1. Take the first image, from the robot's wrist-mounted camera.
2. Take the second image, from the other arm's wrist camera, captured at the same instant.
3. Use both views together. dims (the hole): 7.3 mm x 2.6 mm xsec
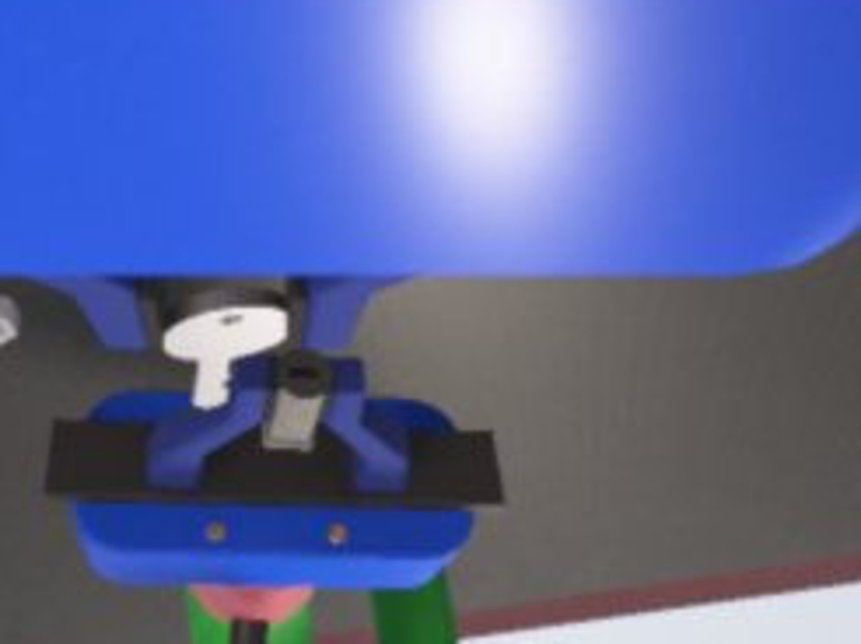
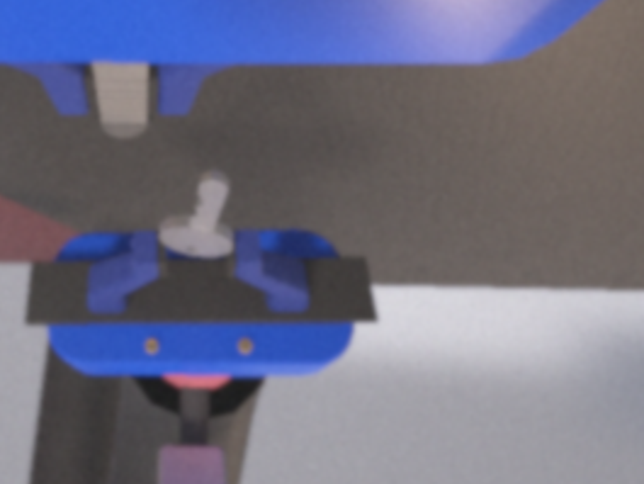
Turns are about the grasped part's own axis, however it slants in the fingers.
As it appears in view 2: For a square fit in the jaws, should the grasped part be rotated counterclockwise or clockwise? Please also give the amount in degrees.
counterclockwise, 10°
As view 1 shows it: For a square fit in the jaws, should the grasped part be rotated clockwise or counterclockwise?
clockwise
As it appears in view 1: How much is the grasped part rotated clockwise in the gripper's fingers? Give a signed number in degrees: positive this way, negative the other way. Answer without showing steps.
-10
